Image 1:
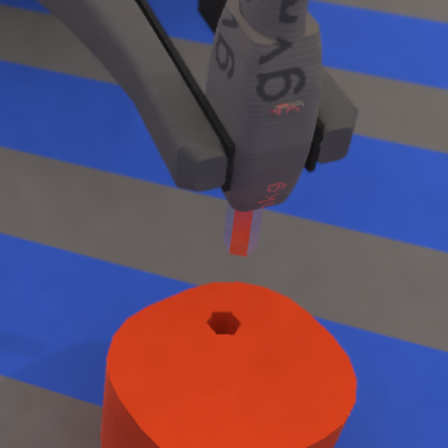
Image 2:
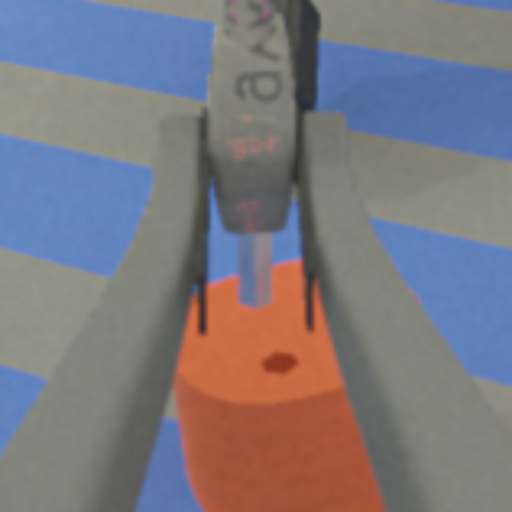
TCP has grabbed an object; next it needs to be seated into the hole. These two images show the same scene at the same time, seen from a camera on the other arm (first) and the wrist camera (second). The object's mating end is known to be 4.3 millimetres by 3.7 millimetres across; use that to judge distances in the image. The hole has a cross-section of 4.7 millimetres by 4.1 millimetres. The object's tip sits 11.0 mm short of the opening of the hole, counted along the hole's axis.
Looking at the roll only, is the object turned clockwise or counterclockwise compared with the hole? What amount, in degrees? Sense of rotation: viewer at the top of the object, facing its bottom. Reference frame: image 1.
clockwise, 15°

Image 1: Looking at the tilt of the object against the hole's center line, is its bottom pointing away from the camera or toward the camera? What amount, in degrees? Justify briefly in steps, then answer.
If it were straight, the object would be seen about 48° from end-on
It's seen about 44° from end-on
Its top leans 48 - 44 = 4° toward the camera, so its bottom points away from the camera
Answer: away, 4°

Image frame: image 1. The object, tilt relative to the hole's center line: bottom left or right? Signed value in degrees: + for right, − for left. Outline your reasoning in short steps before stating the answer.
Bottom at [239, 245]
30 mm back along its center line: [268, 38]
If it were straight, that would be at [291, 30]
The difference has a component of 20.5 px left
At about 10.17 px/mm, that's 20.5 / 10.17 = 2.0 mm
Its top leans asin(2.0 / 30) = 4° that way, so its bottom points right
Answer: 4

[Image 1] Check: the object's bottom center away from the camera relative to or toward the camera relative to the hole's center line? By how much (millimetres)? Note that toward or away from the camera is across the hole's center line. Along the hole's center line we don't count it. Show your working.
Image 1: bottom at [239, 245], hole at [223, 322]
Image 2: bottom at [255, 299], hole at [280, 362]
Let g be the gap along the axis, d the offset away from image 1's camera, and s the offset to the right in image 1
s ≈ -0.3 mm
In image 1 it looks 10.2 mm out along the axis: 0.67 g + 0.74 d = 10.2
In image 2 it looks 7.2 mm out along the axis: 0.82 g - 0.47 d + 0.32 s = 7.2
Solving: g = 11.1 mm, d = 3.8 mm
Answer: away, 3.8 mm
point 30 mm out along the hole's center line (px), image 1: [267, 141]
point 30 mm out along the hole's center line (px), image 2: [251, 132]
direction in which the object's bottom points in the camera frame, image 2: [0.00, 0.93, 0.36]
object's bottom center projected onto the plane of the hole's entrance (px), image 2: [266, 381]
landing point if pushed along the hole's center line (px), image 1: [226, 303]

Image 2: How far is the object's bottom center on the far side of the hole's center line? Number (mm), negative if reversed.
-3.3

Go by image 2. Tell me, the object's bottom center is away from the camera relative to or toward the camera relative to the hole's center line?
toward
